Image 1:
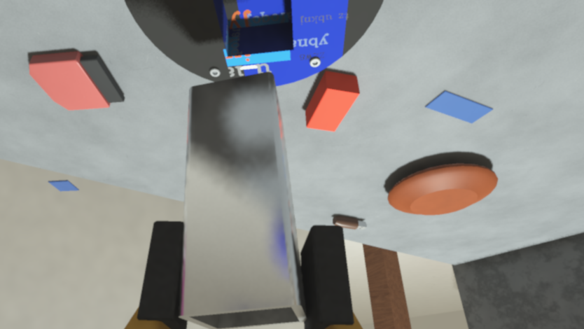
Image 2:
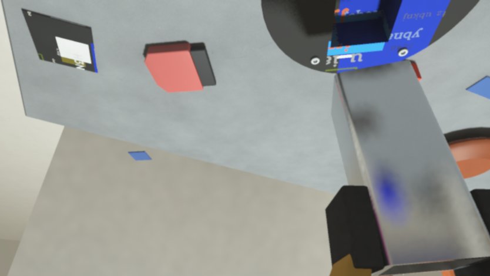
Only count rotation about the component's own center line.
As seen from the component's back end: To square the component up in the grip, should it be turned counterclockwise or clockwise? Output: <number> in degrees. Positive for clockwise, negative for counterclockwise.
12.6
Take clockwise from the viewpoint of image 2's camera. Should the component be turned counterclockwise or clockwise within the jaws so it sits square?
Clockwise
